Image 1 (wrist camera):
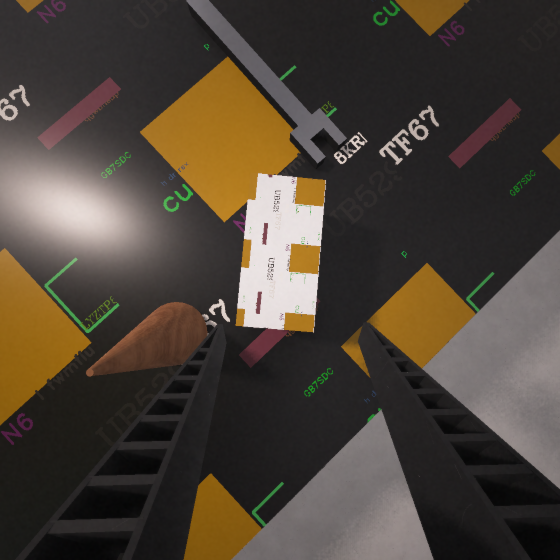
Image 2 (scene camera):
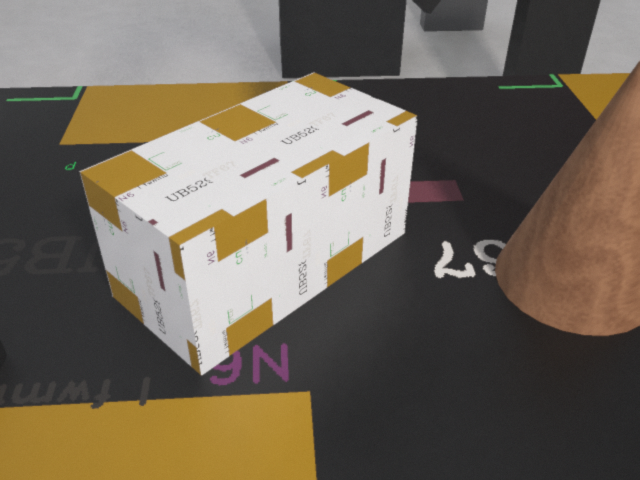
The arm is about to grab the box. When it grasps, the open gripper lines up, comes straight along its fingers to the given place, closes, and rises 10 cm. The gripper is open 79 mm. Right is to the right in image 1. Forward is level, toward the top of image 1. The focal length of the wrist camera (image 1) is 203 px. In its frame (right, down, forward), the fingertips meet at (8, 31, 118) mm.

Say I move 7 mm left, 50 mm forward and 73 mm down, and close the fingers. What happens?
It's held firmly, and lifts cleanly.

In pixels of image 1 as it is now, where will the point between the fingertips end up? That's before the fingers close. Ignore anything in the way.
(278, 262)

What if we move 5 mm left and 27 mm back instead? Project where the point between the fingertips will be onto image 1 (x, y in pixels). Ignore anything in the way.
(284, 380)

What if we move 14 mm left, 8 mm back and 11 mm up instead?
(268, 352)

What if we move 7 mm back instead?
(293, 345)

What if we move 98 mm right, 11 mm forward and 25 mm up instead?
(506, 319)

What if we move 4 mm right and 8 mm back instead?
(299, 346)

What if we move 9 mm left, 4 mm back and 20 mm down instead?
(277, 332)

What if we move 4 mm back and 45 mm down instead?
(288, 325)

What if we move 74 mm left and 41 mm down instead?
(193, 321)
